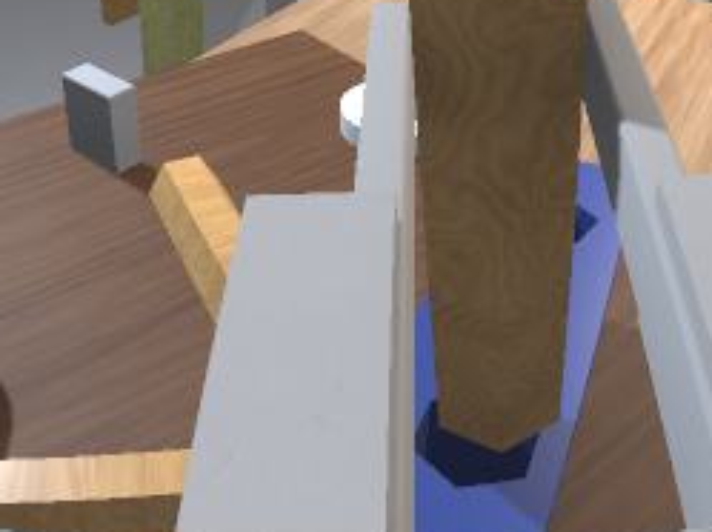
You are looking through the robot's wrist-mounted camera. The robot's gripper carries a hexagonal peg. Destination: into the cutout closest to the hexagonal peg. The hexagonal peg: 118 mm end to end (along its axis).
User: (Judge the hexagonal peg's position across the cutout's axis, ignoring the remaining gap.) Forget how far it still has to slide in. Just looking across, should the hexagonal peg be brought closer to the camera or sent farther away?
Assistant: closer
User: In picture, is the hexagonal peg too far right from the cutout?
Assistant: Yes
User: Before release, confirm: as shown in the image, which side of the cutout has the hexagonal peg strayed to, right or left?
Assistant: Right
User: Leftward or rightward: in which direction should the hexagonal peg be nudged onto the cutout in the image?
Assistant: Leftward
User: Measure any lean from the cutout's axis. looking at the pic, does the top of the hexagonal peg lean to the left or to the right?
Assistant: left
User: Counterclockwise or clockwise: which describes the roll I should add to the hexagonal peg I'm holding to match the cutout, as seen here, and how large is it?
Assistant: Clockwise, 19°.
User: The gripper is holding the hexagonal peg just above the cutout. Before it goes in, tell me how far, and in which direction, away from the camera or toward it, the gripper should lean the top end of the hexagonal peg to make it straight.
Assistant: 7 degrees, away from the camera
